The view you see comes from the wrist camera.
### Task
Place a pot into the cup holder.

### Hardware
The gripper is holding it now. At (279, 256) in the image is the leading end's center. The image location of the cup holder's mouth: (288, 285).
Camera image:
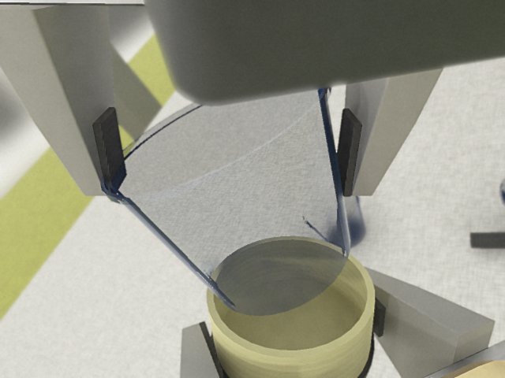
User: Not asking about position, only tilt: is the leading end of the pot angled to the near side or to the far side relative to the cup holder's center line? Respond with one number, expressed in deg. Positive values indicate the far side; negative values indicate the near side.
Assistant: 1

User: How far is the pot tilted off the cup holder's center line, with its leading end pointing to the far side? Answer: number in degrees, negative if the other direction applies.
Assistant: 1

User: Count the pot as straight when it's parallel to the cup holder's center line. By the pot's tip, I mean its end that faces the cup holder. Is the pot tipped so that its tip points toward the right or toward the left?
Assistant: Its tip points toward the right.

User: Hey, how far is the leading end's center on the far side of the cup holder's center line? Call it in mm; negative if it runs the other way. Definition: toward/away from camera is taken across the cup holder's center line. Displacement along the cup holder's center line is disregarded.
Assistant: 6

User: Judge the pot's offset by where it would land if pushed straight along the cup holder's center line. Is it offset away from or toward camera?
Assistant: Away

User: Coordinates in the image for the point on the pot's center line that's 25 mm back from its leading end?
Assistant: (250, 198)

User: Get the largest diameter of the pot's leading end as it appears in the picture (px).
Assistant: 143

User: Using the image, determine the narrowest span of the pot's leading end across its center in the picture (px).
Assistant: 91

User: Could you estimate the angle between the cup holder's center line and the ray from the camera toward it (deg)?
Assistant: 46

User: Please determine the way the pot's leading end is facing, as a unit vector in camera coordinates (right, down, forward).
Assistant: [0.40, 0.80, 0.46]

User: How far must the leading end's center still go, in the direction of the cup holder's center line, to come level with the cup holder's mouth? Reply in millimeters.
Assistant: 8 mm

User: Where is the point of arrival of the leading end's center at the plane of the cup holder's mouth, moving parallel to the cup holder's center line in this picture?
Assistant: (280, 274)

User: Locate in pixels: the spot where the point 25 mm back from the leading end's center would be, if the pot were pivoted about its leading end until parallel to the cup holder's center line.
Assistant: (275, 192)
